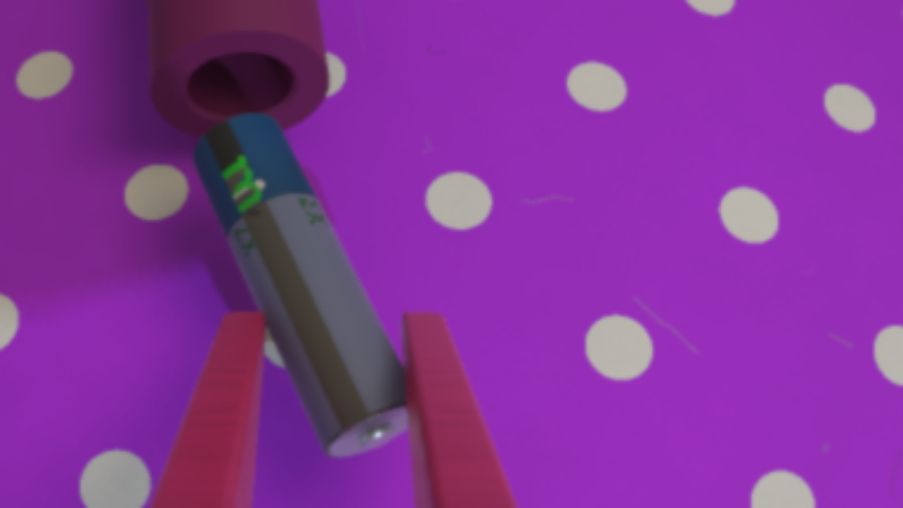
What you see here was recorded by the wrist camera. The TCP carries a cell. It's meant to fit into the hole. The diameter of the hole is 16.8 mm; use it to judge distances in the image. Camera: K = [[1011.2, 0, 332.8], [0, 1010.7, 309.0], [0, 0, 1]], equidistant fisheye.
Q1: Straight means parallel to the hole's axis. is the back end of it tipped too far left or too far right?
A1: right
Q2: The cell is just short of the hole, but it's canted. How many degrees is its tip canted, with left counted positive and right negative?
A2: +17°
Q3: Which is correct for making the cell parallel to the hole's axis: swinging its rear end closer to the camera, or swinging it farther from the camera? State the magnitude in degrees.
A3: 2 deg farther
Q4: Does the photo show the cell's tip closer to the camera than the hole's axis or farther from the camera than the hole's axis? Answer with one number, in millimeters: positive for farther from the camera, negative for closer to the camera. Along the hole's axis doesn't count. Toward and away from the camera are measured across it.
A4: -0.3
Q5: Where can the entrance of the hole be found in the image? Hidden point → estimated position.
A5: (240, 89)
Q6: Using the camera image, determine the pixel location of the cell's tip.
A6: (235, 143)
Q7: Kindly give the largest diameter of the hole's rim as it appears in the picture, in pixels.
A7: 106
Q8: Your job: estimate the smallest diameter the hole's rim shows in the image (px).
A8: 64
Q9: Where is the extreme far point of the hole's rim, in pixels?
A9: (243, 120)
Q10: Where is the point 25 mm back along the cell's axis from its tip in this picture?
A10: (300, 276)
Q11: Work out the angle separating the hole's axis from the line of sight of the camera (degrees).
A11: 52
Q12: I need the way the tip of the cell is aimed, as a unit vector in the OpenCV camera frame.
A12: [-0.40, -0.82, 0.40]
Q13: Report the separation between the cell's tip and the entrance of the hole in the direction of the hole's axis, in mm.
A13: 10.5
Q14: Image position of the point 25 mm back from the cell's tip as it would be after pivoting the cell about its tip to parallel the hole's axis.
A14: (249, 291)
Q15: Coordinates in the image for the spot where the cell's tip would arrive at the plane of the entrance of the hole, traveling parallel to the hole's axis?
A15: (231, 89)
